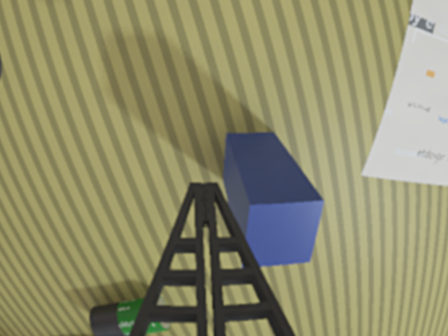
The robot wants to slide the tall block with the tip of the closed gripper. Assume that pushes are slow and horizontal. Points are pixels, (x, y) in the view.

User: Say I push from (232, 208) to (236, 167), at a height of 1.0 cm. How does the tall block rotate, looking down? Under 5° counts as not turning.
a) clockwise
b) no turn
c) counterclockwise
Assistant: a
